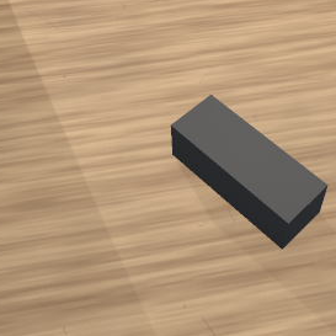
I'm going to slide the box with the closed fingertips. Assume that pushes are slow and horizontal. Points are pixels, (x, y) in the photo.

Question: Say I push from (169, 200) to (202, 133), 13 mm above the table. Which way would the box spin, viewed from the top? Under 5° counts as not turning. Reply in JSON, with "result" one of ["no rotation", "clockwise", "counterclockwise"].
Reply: {"result": "clockwise"}
